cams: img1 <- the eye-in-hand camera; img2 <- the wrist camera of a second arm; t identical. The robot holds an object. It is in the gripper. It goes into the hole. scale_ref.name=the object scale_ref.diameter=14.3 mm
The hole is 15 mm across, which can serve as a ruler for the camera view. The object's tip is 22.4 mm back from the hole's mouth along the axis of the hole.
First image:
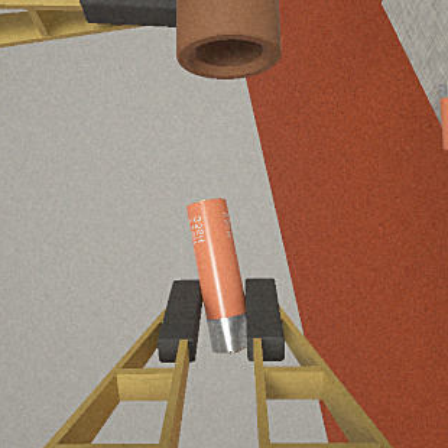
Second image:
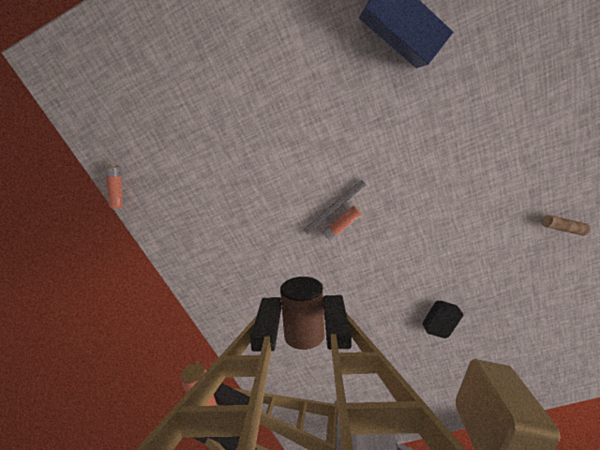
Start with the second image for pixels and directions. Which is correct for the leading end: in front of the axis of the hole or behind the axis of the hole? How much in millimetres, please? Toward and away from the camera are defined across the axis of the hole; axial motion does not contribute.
18 mm behind
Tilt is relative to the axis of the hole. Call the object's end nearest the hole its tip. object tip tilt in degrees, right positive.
-3
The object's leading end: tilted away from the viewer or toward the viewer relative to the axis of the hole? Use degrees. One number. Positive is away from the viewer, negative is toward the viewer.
-9
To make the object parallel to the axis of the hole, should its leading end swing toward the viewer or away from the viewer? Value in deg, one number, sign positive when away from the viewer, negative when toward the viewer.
9
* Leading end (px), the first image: (205, 202)
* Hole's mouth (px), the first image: (228, 59)
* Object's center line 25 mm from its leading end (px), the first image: (219, 273)
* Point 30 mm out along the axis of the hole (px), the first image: (233, 194)
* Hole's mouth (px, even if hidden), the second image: (304, 336)
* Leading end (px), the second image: (192, 372)
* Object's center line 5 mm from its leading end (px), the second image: (194, 377)
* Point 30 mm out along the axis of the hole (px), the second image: (307, 378)
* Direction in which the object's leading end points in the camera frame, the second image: [-0.07, -0.89, -0.45]
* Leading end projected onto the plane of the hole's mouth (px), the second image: (186, 341)
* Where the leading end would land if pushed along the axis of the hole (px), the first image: (204, 141)
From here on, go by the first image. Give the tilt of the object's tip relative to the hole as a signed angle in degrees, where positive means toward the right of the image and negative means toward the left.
-9°
